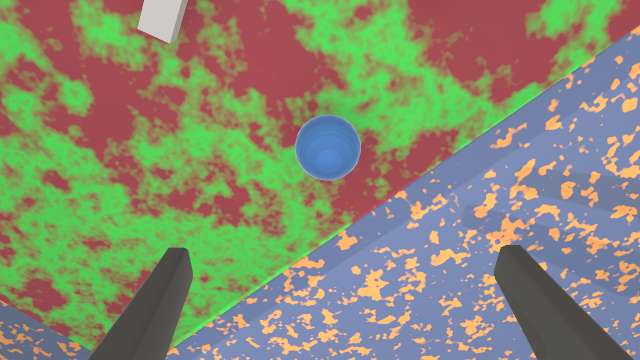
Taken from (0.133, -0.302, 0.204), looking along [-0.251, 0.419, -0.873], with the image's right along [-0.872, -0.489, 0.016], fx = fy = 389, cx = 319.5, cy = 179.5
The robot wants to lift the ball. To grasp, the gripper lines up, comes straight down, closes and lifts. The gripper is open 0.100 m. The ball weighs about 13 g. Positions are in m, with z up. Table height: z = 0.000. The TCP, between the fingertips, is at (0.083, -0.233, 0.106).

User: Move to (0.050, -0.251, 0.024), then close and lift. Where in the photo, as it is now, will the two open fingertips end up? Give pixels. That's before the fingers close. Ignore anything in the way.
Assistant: (309, 152) and (503, 151)

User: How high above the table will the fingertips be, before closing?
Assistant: 0.024 m

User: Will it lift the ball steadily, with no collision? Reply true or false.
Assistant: false

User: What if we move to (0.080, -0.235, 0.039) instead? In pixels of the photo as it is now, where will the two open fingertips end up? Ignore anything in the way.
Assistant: (236, 164) and (446, 163)

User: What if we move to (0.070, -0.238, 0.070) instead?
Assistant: (249, 204) and (493, 202)
